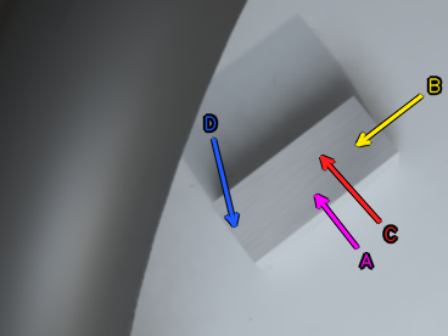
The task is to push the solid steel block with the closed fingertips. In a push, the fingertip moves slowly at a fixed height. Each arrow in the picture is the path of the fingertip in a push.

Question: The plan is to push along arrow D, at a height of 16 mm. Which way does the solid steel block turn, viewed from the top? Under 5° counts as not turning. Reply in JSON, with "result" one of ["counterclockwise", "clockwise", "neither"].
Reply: {"result": "counterclockwise"}
